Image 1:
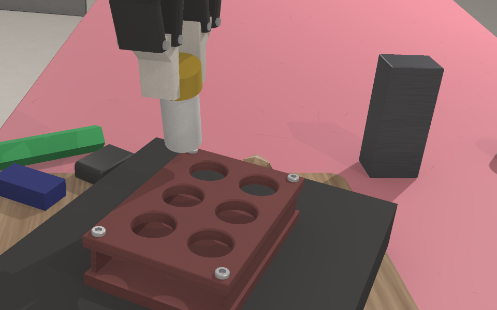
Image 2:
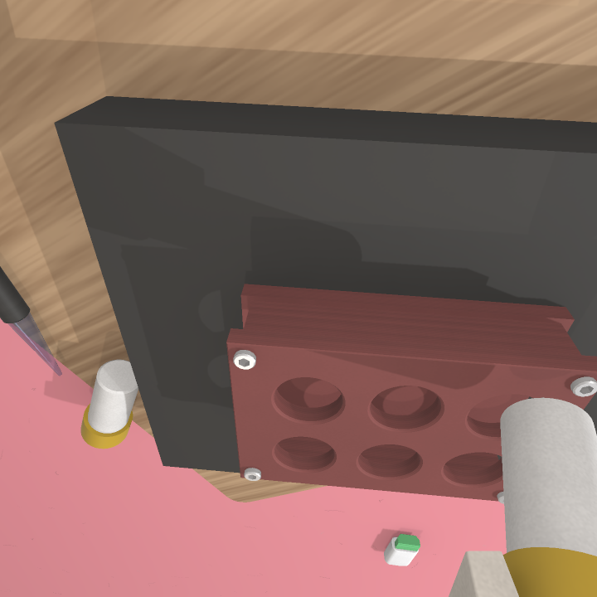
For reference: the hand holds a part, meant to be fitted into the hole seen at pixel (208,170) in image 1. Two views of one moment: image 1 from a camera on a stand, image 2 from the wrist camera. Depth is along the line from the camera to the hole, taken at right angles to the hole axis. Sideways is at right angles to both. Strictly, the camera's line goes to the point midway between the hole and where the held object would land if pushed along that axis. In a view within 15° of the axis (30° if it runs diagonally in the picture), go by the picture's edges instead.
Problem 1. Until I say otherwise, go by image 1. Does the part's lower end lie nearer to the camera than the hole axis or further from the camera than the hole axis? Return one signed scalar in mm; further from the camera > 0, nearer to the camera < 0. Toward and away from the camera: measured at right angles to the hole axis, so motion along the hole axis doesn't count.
7.9
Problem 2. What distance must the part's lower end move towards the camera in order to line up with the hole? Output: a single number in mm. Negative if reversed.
7.9
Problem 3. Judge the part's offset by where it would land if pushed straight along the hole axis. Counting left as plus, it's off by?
15.4 mm
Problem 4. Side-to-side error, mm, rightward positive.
-15.4 mm
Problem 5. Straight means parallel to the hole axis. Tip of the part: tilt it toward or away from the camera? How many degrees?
Toward, 13°
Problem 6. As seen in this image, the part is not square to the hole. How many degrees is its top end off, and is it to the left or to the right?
5 degrees, to the left
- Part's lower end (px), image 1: (183, 141)
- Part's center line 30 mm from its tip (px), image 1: (179, 100)
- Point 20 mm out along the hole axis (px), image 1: (210, 139)
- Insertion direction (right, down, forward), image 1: [-0.09, 0.88, 0.47]
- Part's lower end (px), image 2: (544, 422)
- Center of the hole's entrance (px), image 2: (504, 418)
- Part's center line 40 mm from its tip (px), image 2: (568, 583)
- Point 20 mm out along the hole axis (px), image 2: (526, 477)
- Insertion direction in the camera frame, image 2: [0.08, -0.61, 0.79]
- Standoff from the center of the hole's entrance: 13.7 mm
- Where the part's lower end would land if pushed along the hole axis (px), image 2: (526, 383)
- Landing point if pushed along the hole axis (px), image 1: (182, 162)
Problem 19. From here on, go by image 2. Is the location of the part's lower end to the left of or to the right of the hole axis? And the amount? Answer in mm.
Right, 9.8 mm
